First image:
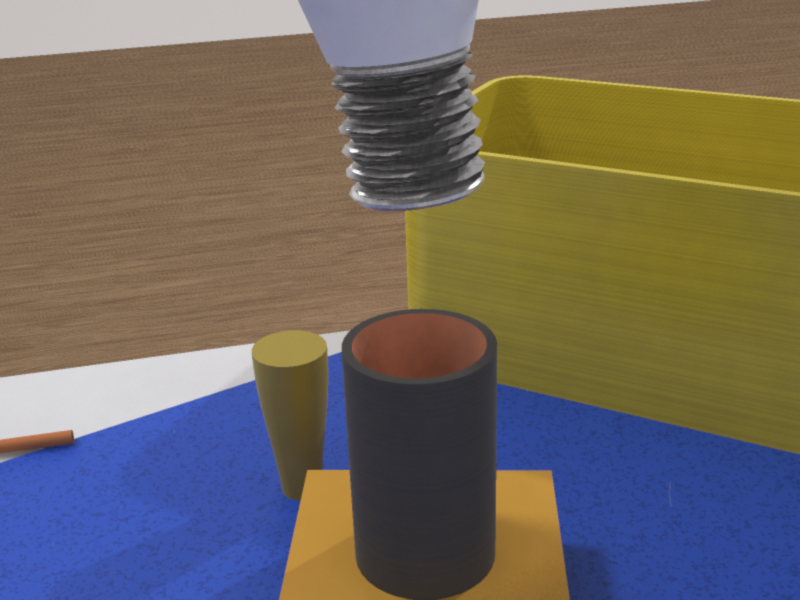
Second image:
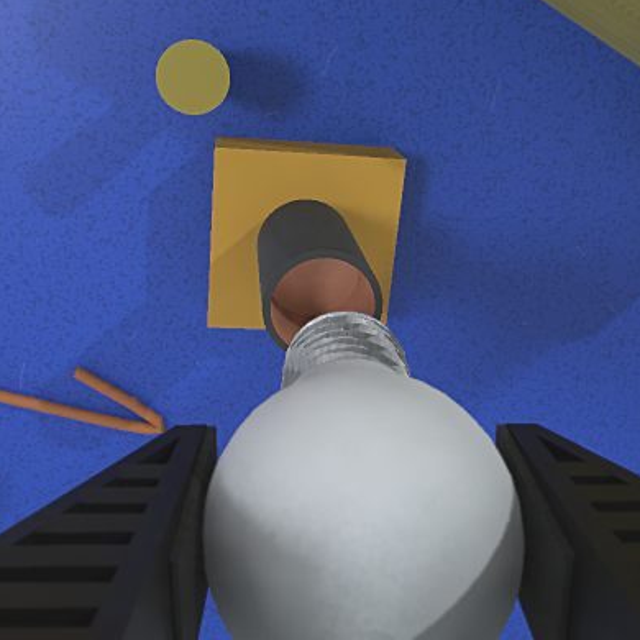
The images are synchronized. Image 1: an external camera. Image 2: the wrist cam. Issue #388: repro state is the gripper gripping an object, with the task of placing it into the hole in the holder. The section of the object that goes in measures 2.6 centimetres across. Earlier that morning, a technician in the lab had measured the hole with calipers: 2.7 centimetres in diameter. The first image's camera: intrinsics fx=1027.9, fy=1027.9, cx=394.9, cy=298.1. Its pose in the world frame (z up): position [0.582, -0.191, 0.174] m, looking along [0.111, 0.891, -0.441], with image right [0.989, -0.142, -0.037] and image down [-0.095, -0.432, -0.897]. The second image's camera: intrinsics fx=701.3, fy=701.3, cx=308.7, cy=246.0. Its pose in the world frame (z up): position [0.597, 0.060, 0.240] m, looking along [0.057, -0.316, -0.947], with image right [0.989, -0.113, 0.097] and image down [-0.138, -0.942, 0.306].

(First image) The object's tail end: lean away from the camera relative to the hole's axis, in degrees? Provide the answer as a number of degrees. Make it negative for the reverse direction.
3
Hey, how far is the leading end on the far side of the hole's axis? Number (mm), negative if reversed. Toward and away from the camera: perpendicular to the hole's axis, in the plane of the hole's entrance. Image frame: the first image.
0.6
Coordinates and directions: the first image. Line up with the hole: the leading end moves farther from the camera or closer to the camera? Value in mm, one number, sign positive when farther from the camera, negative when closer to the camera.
-0.6
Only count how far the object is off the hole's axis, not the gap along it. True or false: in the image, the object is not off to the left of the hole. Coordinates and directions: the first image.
True
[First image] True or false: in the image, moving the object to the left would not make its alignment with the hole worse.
True
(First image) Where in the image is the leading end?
(418, 189)
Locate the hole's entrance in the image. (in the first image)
(419, 343)
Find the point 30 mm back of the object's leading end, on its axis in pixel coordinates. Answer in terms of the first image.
(395, 26)
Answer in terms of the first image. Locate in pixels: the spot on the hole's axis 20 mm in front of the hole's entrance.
(416, 252)
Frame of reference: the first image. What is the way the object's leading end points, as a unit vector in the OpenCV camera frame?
[0.14, 0.91, 0.39]
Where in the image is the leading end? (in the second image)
(344, 364)
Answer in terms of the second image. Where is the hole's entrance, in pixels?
(322, 307)
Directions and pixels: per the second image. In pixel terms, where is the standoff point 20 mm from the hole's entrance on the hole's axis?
(333, 341)
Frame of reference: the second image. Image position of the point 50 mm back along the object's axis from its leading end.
(358, 509)
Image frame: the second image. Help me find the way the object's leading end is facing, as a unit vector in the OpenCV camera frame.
[0.01, -0.25, 0.97]
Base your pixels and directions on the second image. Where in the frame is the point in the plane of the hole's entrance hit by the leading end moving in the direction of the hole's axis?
(325, 305)
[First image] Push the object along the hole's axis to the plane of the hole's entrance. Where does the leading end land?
(422, 342)
